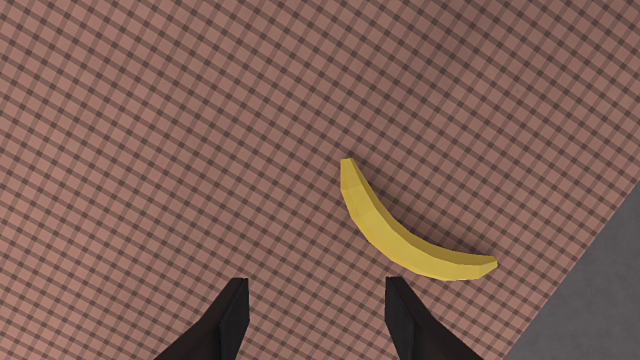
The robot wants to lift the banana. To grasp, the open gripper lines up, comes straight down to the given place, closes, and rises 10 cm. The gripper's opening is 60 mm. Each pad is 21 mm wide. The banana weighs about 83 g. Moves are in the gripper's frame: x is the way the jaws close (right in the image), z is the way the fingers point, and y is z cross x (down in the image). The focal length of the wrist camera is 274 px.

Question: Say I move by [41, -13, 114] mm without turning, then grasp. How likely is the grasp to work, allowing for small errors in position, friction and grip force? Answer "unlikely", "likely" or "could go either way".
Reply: unlikely
